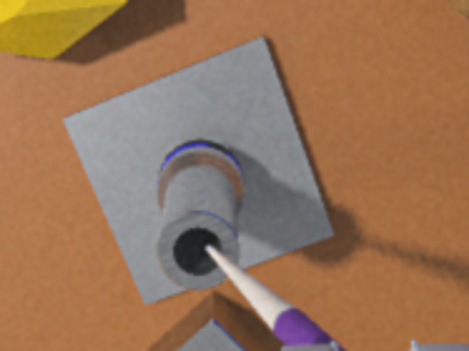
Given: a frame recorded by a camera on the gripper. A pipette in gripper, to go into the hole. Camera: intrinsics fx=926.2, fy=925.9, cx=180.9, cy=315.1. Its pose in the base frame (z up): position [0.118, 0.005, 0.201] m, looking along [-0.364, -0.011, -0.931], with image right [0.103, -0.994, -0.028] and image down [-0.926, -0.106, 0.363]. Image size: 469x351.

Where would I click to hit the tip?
[209, 248]
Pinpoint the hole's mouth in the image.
[198, 251]
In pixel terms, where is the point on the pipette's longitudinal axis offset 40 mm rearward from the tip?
[293, 327]
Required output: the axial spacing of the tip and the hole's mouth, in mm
1.4 mm
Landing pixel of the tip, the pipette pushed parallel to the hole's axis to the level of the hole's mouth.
[209, 246]
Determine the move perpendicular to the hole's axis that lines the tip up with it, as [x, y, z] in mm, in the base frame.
[-1.4, 1.9, 0.0]
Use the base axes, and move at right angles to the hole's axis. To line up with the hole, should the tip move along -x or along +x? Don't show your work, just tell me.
-x
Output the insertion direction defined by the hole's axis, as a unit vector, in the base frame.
[0.00, 0.00, -1.00]
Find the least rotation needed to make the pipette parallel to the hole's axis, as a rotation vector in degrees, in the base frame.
[-19, -1, 0]
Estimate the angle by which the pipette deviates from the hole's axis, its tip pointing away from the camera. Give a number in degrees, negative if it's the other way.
-0.8
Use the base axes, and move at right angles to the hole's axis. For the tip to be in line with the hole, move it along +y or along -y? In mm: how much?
+y, 1.9 mm
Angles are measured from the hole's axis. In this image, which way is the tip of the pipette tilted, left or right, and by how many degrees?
Left, 18.5 degrees
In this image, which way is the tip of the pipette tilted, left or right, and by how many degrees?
Left, 18.5 degrees
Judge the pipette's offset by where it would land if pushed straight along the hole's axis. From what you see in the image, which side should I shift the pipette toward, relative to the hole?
The left
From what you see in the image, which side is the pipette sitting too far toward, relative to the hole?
The right
